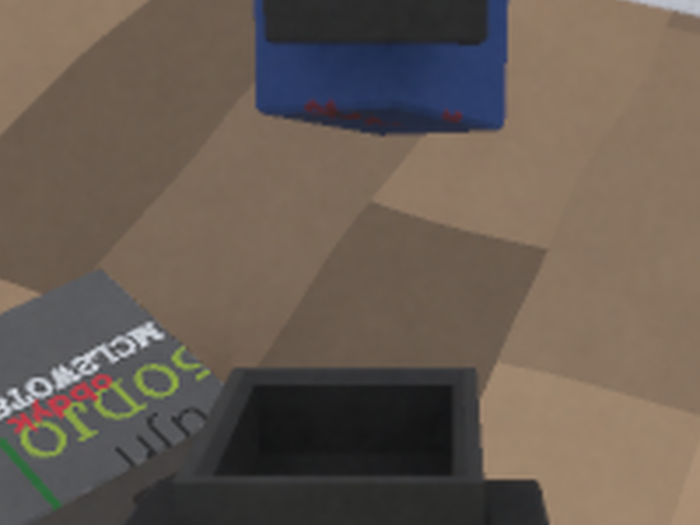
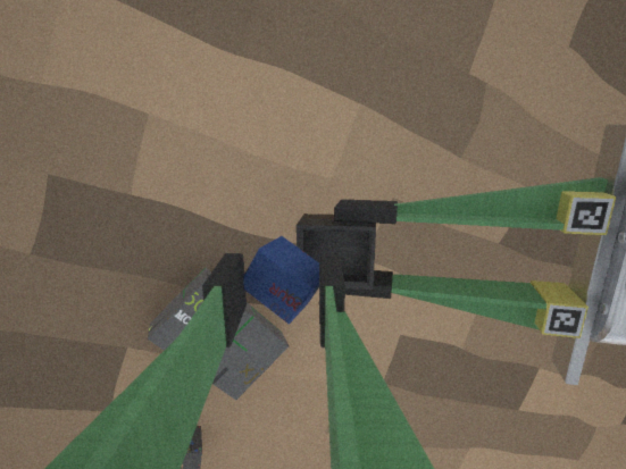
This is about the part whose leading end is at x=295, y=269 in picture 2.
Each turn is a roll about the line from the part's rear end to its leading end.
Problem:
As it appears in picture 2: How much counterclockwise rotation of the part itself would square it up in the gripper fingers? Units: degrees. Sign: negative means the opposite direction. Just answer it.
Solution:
32
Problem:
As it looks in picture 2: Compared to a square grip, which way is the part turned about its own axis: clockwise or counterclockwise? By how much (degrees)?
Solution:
clockwise, 32°
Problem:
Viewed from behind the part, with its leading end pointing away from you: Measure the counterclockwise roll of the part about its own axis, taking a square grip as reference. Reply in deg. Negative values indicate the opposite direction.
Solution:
-32
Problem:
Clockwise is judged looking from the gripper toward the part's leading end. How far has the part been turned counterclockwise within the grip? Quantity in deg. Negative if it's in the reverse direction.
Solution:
-32
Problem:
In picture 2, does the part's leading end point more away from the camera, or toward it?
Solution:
away
